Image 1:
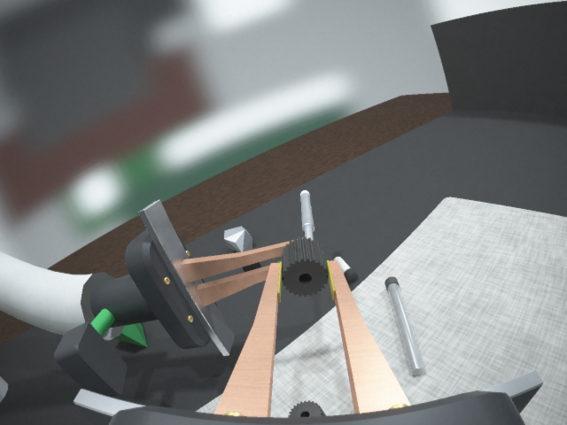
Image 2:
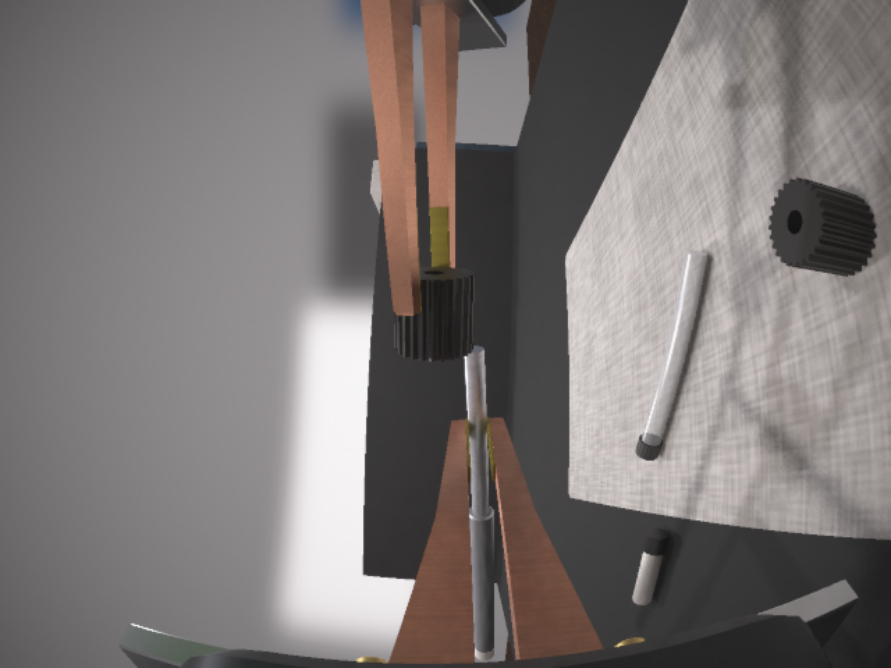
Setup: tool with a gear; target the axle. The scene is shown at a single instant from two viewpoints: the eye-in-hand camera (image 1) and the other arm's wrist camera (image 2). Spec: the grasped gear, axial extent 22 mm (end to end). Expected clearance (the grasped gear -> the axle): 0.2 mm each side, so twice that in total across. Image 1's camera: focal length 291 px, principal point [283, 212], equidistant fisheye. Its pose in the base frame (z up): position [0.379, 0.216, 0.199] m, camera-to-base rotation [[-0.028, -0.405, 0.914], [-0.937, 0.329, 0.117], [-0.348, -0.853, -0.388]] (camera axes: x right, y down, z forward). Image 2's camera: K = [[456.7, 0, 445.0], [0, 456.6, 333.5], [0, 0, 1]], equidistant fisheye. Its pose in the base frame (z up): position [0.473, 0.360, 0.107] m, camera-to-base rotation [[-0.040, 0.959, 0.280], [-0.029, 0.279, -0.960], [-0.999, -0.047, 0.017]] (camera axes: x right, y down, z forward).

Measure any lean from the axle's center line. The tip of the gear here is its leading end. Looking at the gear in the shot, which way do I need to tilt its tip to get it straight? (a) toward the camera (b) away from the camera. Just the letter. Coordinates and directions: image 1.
b

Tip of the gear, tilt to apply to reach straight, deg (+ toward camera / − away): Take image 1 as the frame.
-4°

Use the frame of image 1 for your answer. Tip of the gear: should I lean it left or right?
Right.

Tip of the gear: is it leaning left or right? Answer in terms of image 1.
Left.

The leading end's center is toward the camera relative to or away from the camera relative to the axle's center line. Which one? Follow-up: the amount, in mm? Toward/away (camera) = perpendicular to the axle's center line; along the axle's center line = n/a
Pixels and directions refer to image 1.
toward, 11.0 mm

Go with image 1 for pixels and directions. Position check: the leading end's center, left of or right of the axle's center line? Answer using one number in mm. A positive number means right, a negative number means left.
-4.7

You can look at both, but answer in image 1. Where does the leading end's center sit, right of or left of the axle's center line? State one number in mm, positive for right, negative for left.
-4.7
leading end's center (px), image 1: [302, 254]
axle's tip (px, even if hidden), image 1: [312, 269]
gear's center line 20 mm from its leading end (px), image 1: [305, 275]
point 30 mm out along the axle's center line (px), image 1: [314, 300]
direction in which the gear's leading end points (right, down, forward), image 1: [0.00, -0.39, 0.92]
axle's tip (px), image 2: [474, 349]
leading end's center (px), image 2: [433, 347]
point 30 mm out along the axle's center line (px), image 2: [468, 249]
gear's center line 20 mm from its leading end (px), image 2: [434, 280]
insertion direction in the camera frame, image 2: [0.07, 0.95, 0.31]
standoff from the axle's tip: 1.8 mm
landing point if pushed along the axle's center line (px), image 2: [434, 353]
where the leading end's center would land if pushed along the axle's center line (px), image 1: [302, 253]
